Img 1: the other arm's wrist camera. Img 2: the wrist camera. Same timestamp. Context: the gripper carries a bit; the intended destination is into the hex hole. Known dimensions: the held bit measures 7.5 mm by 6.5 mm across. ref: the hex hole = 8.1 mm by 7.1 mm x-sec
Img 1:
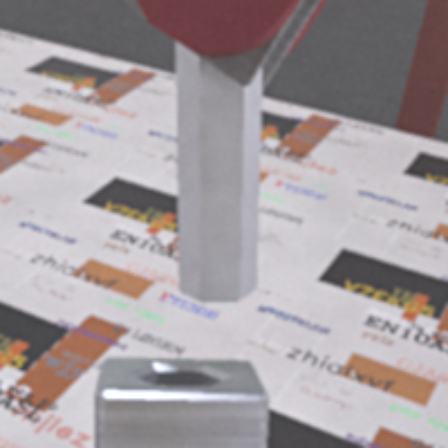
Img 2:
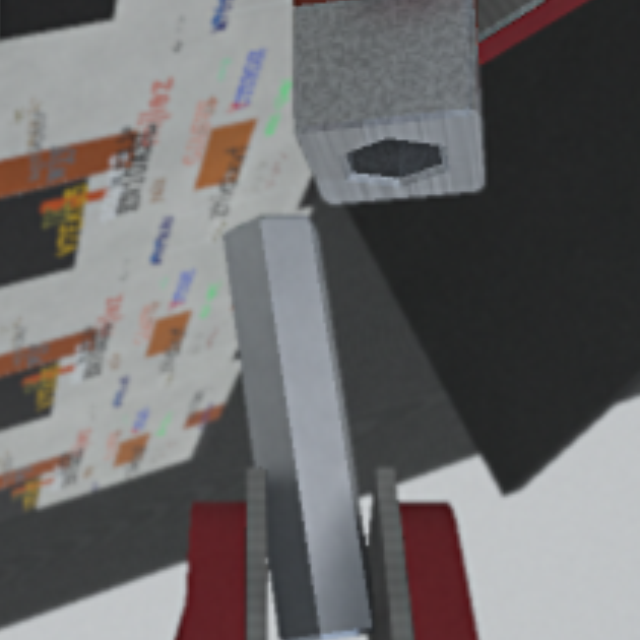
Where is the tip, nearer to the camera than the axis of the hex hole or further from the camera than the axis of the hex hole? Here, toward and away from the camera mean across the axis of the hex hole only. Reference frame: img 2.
Nearer
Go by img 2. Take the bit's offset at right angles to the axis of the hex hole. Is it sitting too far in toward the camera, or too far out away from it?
Too far in toward the camera
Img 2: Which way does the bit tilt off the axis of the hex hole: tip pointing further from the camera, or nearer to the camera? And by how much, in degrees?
Nearer, 2°
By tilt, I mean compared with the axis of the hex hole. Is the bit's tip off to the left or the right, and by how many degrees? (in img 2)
The left, 8°
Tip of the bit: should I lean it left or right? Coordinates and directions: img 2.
Right.
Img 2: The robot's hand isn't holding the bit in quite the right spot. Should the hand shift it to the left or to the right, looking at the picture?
It should shift it to the right.
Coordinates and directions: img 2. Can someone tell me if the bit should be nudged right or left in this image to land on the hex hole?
It should be nudged right.
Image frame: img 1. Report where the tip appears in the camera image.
[217, 294]
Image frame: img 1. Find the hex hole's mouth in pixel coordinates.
[179, 374]
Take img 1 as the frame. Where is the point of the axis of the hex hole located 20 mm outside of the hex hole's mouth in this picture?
[188, 140]
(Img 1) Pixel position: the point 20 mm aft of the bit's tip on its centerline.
[219, 74]
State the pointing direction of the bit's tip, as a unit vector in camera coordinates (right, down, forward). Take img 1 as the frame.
[0.04, 0.92, 0.40]
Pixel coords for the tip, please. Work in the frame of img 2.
[270, 228]
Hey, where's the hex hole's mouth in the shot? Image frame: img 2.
[394, 164]
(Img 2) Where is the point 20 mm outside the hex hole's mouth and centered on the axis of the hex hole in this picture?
[402, 418]
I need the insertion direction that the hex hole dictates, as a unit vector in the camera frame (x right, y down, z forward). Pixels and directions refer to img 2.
[0.00, -0.98, 0.22]
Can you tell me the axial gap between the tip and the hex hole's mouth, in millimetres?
5.9 mm
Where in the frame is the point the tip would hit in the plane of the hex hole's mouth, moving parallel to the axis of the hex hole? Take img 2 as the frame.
[269, 155]
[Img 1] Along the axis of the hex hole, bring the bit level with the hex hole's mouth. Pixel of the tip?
[214, 353]
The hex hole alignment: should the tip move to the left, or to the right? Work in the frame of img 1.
Left
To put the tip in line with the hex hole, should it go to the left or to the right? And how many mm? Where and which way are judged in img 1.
Left, 3.2 mm
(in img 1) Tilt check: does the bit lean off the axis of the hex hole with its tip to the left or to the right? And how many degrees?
Right, 3°
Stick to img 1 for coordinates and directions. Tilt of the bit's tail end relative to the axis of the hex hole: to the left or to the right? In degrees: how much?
Left, 3°
